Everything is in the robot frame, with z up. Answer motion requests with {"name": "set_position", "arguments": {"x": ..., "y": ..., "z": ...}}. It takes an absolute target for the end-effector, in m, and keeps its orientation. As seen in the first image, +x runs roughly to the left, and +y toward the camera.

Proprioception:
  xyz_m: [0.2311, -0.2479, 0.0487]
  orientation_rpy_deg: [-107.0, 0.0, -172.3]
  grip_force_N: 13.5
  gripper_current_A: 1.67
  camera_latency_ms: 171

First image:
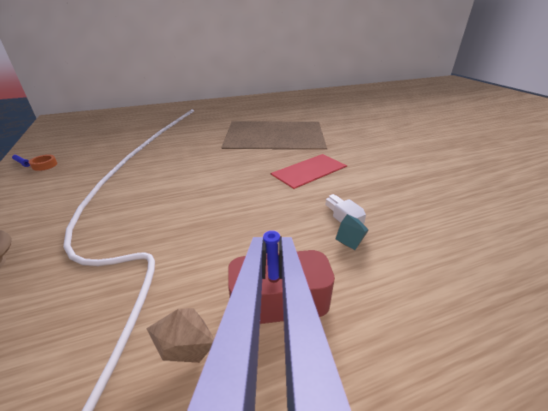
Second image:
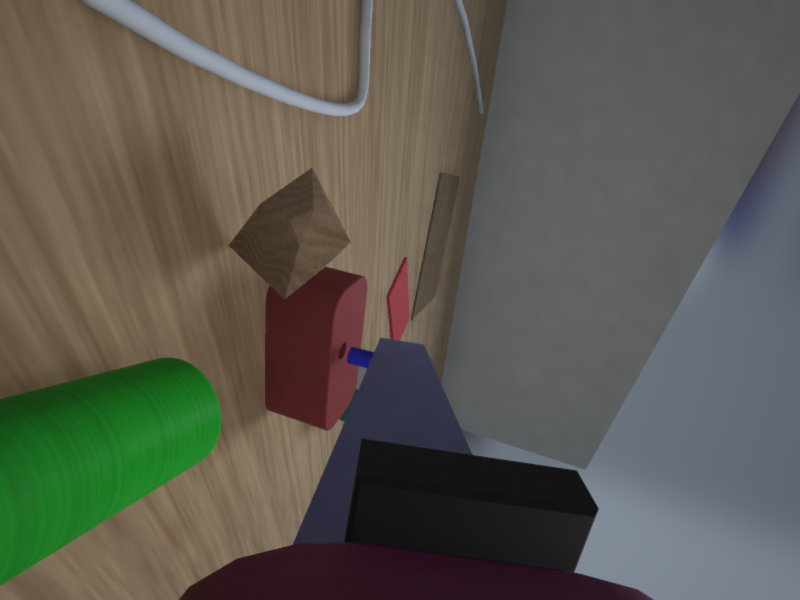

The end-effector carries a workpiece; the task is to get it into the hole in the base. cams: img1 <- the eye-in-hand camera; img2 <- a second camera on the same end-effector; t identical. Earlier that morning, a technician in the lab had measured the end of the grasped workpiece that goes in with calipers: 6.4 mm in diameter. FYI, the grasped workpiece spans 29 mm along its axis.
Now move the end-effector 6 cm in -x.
{"name": "set_position", "arguments": {"x": 0.1711, "y": -0.2479, "z": 0.0487}}
